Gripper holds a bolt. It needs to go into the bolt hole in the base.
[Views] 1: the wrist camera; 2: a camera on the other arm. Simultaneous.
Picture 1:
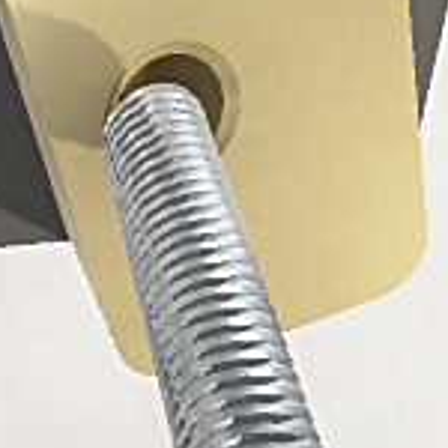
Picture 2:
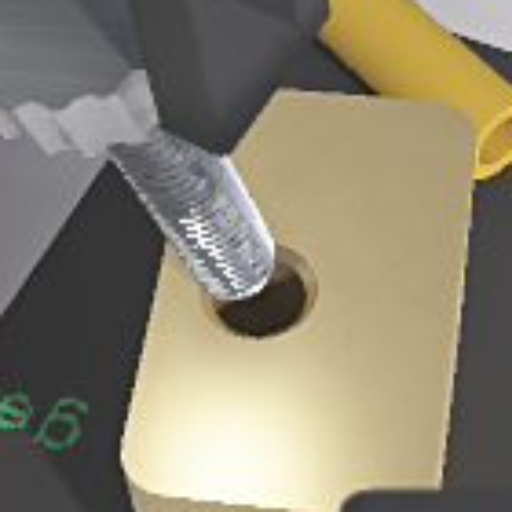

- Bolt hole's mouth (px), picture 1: (171,117)
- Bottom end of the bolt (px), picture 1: (151,130)
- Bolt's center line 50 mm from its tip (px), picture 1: (245,447)
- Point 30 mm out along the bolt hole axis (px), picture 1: (241,187)
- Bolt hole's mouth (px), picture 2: (258,289)
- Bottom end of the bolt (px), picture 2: (234,261)
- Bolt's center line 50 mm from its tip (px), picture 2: (133,93)
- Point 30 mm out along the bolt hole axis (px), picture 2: (245,143)
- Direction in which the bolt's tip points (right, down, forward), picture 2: [0.20, 0.17, 0.96]
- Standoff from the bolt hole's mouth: 4.8 mm
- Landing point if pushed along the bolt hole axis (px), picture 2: (237,282)
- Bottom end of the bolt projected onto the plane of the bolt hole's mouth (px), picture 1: (143,121)
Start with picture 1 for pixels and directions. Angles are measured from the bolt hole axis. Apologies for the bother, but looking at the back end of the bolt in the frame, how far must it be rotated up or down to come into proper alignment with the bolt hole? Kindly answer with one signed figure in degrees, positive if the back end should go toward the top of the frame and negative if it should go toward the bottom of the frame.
+18°
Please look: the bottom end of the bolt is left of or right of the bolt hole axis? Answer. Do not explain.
Left
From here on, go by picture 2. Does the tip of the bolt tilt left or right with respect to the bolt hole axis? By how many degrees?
Right, 10°
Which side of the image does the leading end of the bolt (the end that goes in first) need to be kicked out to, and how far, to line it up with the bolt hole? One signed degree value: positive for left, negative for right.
10°
